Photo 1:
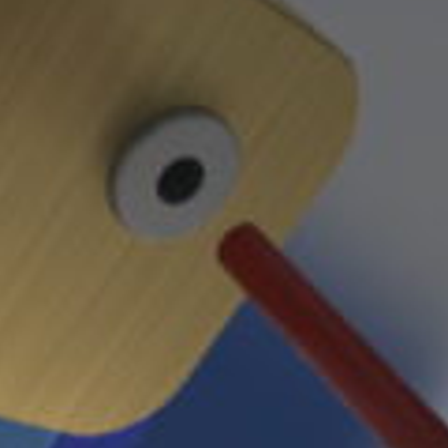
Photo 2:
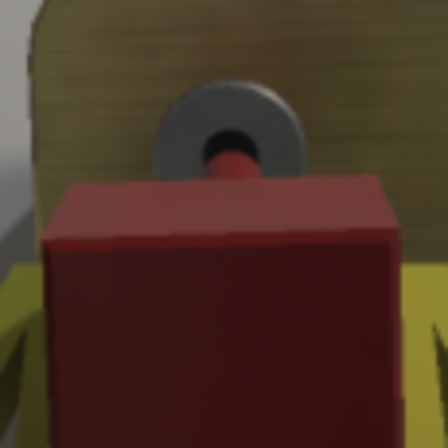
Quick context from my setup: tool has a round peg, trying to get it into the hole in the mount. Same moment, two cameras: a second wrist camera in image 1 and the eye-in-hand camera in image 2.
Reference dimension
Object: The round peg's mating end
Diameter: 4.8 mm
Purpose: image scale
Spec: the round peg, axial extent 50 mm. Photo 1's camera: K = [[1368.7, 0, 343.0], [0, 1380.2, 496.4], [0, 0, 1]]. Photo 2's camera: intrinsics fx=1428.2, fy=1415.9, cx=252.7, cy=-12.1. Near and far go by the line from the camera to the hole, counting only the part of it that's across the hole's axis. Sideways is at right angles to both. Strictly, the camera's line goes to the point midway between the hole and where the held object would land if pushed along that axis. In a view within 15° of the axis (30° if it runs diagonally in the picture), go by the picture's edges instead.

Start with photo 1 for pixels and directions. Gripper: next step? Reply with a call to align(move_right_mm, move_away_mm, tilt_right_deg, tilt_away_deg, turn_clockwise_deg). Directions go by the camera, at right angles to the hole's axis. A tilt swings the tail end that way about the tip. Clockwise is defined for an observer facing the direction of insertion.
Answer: align(0.1, -0.1, 0, 0, 0)
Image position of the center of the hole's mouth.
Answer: [180, 181]
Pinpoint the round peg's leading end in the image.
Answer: [239, 246]
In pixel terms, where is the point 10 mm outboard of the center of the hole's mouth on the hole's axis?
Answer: [235, 241]
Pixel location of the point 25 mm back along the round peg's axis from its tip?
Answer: [401, 420]
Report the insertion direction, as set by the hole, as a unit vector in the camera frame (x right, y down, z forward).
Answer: [-0.55, -0.65, 0.52]
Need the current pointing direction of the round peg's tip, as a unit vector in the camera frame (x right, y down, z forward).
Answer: [-0.56, -0.65, 0.52]
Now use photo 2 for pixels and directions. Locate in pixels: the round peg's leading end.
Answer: [231, 181]
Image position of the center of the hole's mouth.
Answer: [230, 157]
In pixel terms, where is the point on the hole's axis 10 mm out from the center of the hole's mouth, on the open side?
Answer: [230, 180]
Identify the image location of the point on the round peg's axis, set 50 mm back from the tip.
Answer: [226, 407]
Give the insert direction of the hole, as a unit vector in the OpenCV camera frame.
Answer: [-0.02, -0.07, 1.00]
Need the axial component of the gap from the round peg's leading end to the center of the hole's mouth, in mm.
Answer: 10.6 mm
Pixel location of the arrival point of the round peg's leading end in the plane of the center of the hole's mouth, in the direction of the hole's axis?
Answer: [231, 156]
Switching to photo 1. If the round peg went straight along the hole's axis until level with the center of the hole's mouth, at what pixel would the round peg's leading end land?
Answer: [180, 182]
